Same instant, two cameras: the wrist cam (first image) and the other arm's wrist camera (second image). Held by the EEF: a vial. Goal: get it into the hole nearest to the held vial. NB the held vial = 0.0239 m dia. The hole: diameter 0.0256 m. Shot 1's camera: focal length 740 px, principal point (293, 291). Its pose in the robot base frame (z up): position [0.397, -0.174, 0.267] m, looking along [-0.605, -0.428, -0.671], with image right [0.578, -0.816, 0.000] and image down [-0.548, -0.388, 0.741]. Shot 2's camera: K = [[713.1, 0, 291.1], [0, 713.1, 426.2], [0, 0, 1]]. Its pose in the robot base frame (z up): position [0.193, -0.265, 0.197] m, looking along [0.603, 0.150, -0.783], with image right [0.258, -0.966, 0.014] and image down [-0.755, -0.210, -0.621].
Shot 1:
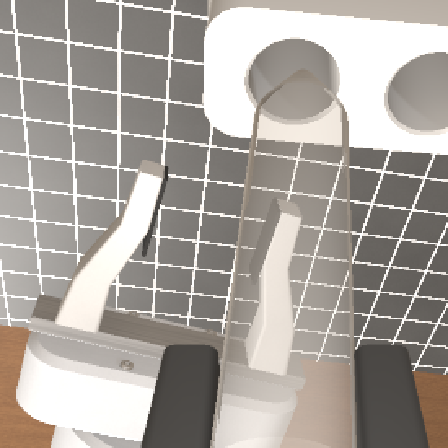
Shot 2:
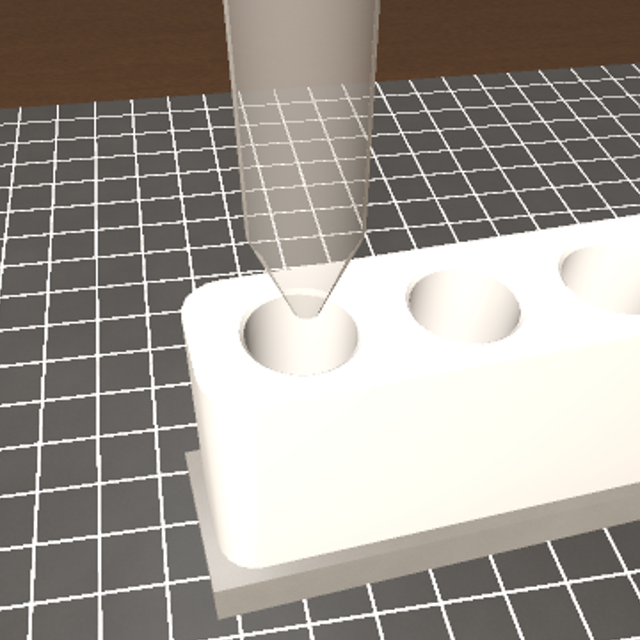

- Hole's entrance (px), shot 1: (294, 83)
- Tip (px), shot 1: (303, 79)
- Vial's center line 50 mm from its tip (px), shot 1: (296, 196)
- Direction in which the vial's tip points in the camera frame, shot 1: [0.04, -0.72, 0.69]
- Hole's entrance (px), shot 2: (301, 329)
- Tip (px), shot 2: (306, 310)
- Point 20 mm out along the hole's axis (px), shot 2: (303, 256)
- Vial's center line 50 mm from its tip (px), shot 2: (302, 83)
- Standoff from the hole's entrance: 2.6 mm
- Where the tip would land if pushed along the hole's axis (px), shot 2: (306, 318)
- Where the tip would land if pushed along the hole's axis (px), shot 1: (303, 74)

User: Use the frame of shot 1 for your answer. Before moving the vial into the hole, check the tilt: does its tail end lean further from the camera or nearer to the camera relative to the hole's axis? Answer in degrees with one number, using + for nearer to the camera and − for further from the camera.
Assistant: 1

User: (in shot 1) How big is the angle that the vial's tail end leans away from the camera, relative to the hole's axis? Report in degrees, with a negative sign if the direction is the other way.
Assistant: -1

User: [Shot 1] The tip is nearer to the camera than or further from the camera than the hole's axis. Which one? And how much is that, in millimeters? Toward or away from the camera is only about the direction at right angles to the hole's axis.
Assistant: Nearer, 2.8 mm

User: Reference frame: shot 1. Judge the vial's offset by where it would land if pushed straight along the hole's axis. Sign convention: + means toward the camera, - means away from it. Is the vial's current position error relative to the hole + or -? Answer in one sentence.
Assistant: The error is +.

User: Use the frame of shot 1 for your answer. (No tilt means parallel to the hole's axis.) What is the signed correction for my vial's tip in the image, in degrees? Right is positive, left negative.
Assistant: -2°
